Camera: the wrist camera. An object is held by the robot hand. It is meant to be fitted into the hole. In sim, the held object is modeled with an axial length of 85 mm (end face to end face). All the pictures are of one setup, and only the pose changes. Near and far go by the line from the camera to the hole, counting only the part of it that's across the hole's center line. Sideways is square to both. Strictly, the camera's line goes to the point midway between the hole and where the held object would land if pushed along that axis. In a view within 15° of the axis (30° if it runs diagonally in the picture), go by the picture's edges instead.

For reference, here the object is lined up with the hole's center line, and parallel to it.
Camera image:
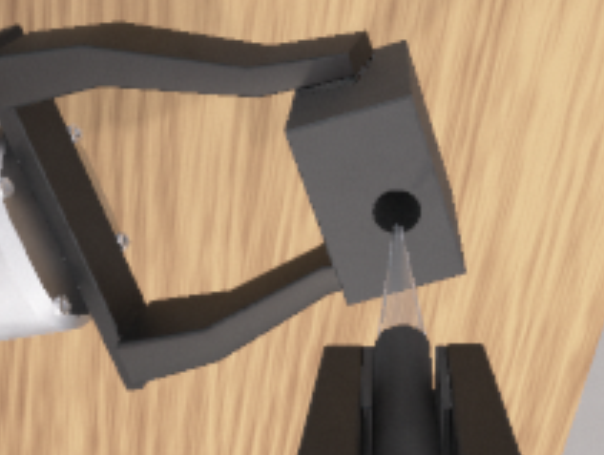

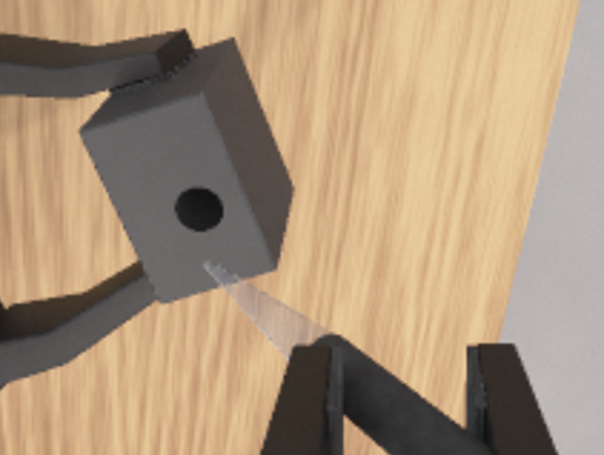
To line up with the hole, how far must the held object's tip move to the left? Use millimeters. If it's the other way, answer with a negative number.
5

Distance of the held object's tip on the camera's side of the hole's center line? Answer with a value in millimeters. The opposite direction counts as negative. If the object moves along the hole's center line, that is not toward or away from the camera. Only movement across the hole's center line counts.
-1
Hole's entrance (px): (199, 209)
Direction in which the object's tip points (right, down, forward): [-0.57, -0.25, 0.78]

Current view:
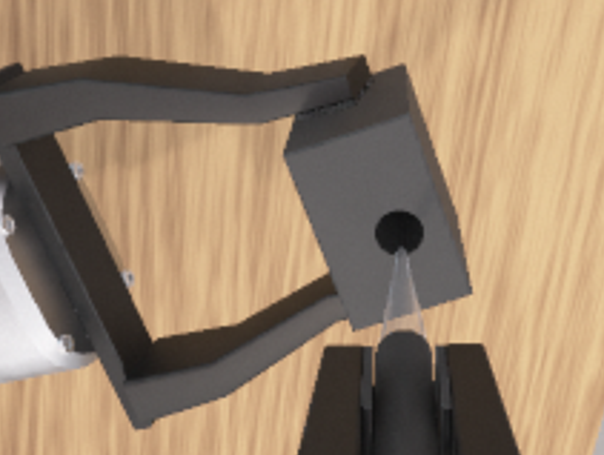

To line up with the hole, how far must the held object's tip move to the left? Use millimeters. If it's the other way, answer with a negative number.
0

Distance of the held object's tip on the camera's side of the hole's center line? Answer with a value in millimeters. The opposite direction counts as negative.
-2
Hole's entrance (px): (399, 233)
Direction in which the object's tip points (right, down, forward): [-0.01, -0.28, 0.96]

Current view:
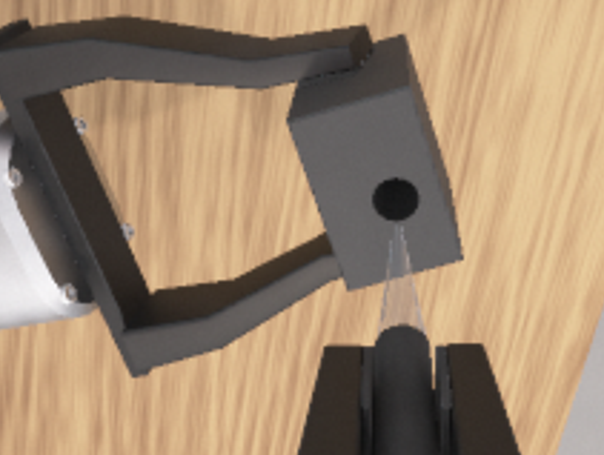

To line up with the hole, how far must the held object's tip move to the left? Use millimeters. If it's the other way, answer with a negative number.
0

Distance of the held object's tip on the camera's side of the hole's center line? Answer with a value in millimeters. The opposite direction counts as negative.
0
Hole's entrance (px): (395, 199)
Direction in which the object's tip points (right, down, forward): [-0.02, -0.36, 0.93]

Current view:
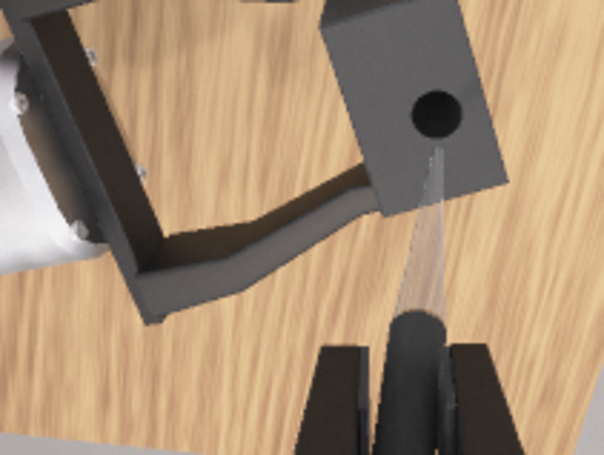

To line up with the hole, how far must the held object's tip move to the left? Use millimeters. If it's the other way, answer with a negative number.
-1

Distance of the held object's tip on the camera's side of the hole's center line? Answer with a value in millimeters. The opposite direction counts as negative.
-4
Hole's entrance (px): (436, 114)
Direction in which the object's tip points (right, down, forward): [0.10, -0.64, 0.77]

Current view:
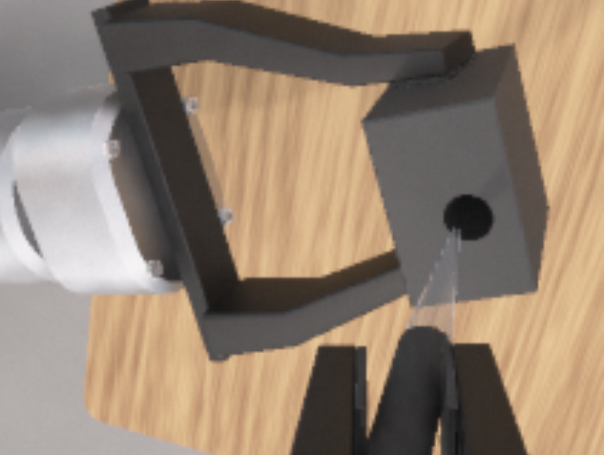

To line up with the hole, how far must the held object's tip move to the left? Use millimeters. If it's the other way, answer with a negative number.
-1

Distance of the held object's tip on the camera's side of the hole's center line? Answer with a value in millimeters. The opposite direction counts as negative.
-3
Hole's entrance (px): (468, 218)
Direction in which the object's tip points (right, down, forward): [0.16, -0.35, 0.92]
